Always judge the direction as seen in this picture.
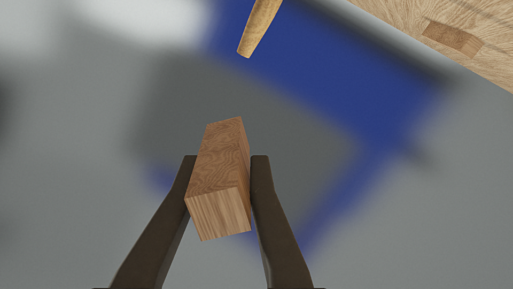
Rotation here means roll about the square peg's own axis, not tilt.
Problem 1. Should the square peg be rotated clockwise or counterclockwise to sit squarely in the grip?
Clockwise
